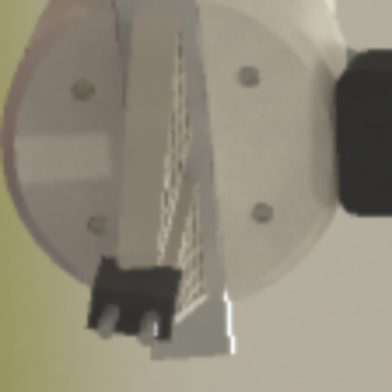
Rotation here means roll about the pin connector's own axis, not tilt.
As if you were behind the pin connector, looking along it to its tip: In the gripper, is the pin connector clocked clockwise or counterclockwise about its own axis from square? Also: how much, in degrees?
Counterclockwise, 14 degrees
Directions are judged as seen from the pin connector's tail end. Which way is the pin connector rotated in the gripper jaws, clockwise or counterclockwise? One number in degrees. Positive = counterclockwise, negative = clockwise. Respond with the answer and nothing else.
14
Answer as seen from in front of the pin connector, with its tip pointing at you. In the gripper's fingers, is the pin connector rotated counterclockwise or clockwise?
Clockwise
